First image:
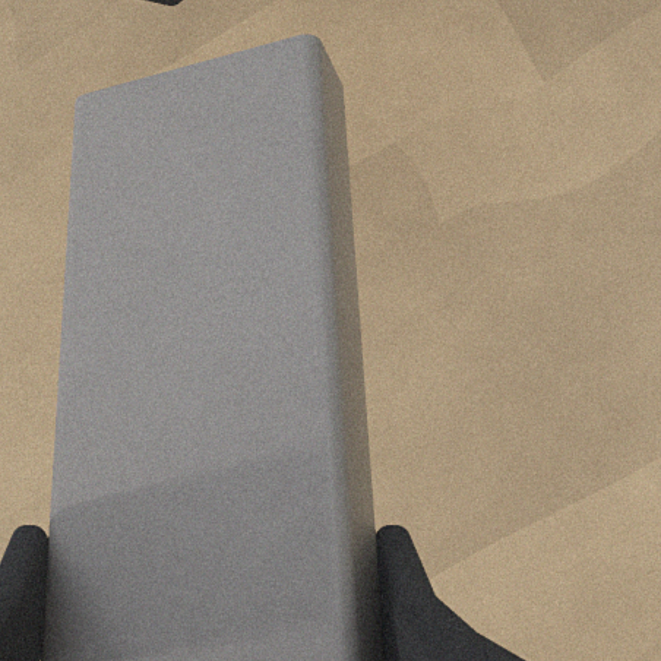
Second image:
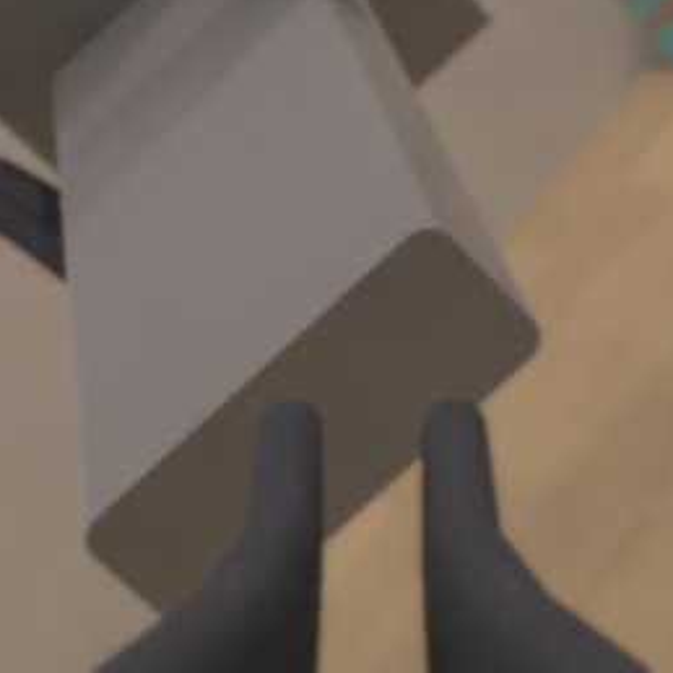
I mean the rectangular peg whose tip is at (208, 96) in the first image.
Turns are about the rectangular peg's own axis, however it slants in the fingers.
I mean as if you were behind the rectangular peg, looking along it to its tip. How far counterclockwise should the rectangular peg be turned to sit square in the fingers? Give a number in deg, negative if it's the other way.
-22

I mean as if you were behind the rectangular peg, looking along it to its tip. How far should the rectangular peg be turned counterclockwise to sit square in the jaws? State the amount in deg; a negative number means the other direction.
-22
